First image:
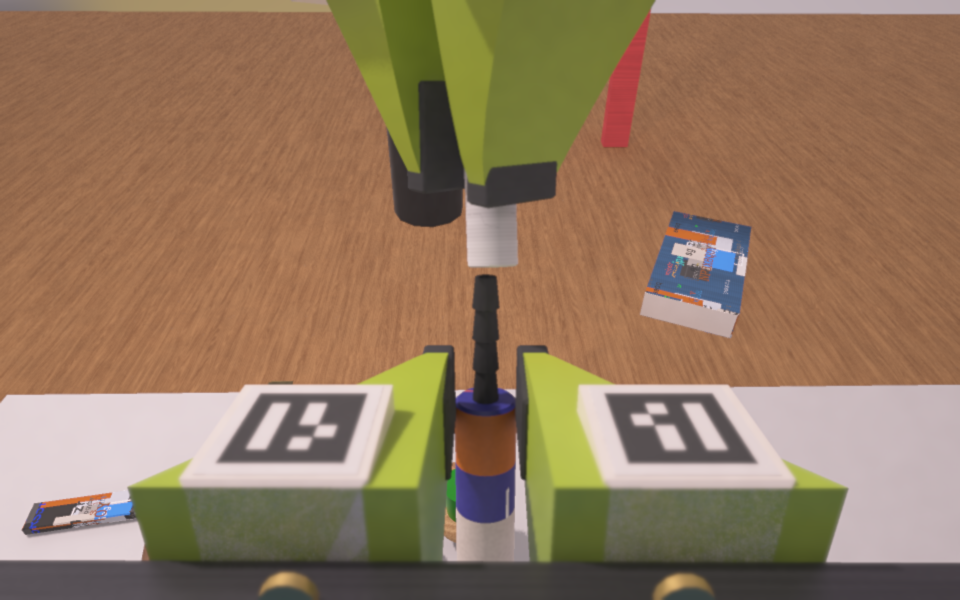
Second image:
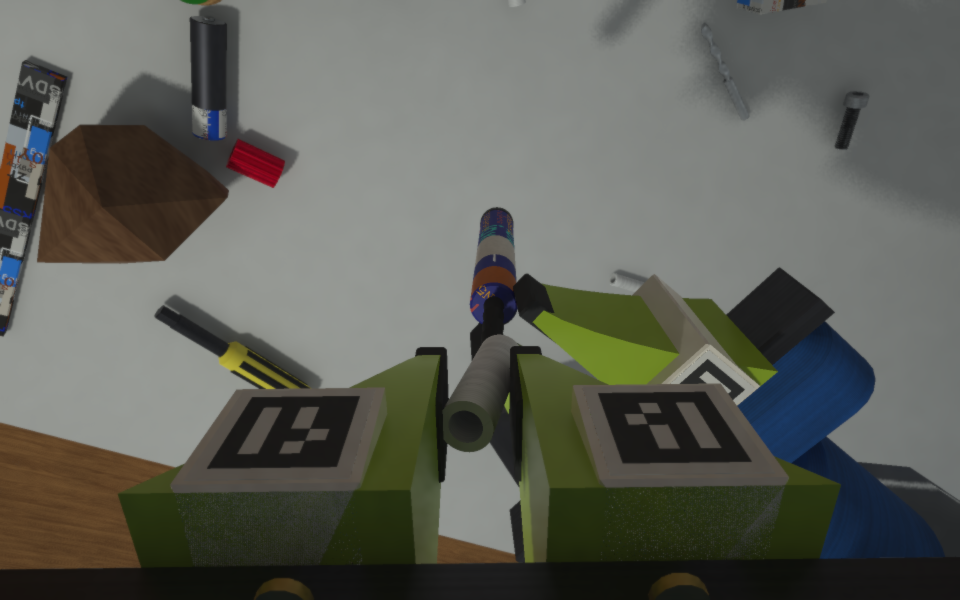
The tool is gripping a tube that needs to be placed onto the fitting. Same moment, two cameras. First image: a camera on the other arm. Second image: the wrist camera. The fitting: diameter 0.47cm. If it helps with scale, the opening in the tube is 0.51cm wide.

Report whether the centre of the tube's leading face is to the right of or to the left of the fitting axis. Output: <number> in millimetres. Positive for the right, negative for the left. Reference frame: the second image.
2

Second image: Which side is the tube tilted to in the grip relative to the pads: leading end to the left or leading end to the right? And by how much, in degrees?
right, 12°

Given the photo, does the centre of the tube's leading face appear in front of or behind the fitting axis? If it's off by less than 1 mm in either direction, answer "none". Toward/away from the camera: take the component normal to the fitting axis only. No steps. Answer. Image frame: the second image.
none

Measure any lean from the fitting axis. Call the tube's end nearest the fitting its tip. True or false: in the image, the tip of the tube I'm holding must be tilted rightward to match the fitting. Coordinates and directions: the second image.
False

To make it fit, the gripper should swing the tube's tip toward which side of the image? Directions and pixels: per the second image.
Left

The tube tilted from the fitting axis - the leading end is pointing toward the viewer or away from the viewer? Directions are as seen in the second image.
away

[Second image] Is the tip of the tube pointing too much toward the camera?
No
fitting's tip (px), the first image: (485, 276)
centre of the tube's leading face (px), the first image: (492, 266)
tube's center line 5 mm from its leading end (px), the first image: (491, 235)
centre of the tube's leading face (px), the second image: (500, 354)
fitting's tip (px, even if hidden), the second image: (492, 349)
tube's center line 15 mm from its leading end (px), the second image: (485, 386)
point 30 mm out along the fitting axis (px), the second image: (488, 441)
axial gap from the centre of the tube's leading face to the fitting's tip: 2 mm
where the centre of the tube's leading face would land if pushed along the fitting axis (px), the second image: (500, 349)
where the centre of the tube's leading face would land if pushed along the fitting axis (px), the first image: (492, 278)

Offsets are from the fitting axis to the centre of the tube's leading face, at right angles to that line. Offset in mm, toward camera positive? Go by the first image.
1 mm
